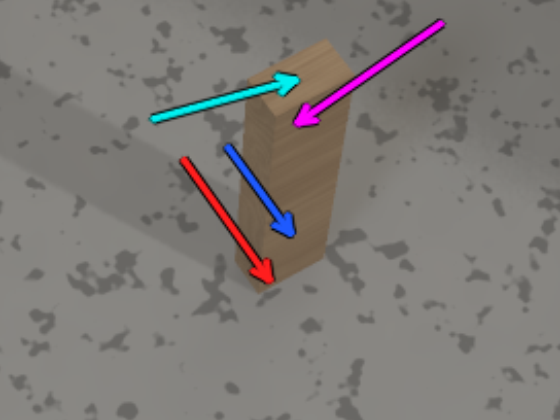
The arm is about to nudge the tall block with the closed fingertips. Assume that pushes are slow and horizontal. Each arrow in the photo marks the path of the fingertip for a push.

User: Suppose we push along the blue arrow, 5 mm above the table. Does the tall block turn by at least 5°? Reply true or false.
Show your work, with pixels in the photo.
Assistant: The push goes from [228, 147] to [290, 233].
In the photo, it goes mostly down.
The center of mass is at [289, 177]. Projected to the push's height, it's at [280, 250].
The push's line passes right of the center of mass.
Pushing down, right of the center of mass, turns it clockwise.
Answer: true
